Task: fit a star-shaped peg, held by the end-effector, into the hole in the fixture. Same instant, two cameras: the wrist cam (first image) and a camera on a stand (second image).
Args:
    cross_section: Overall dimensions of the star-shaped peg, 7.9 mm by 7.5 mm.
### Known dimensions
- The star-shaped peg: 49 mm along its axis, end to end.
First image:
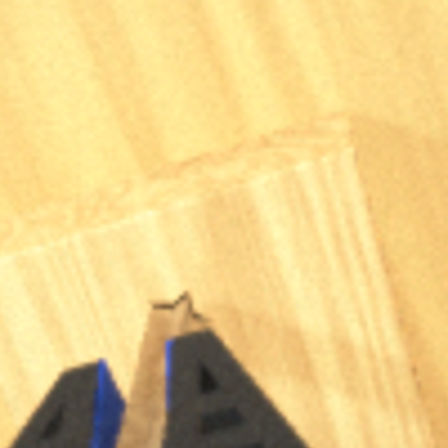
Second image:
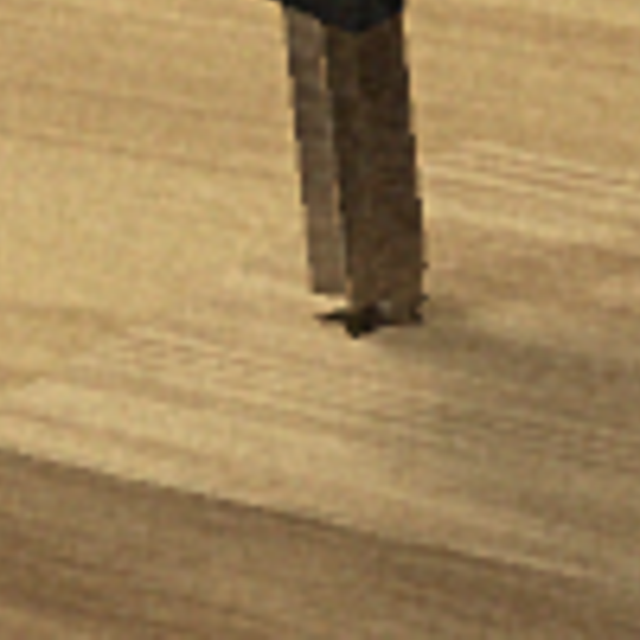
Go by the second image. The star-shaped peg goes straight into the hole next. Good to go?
Yes. It's lined up and straight, so slide it straight in.
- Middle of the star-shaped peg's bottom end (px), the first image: (177, 326)
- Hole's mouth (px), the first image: (177, 320)
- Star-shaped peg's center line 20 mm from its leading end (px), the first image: (164, 393)
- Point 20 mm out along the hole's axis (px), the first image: (165, 386)
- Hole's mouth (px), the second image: (376, 313)
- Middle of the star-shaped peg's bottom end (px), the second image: (374, 287)
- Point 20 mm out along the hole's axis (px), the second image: (348, 30)
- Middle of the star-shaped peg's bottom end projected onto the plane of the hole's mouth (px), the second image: (377, 313)
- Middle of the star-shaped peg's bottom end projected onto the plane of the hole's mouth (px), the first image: (178, 321)
